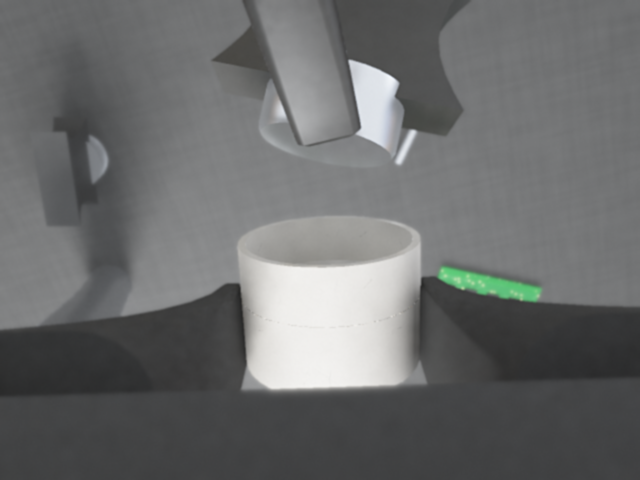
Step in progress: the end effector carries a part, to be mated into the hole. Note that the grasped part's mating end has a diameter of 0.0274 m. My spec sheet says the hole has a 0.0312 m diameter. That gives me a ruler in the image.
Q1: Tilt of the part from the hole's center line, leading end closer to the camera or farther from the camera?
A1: Closer
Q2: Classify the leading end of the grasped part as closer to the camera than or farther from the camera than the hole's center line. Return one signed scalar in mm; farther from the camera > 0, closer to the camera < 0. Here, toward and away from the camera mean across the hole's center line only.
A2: 10
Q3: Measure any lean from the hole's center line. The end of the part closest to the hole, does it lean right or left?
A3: It leans left.
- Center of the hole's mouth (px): [328, 238]
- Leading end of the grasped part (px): [325, 146]
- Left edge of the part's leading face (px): [261, 134]
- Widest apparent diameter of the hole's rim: 168 px
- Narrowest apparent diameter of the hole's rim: 47 px
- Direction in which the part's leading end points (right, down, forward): [-0.20, 0.97, -0.11]
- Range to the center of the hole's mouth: 11.6 cm
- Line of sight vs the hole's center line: 74°
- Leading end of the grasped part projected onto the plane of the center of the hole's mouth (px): [328, 224]
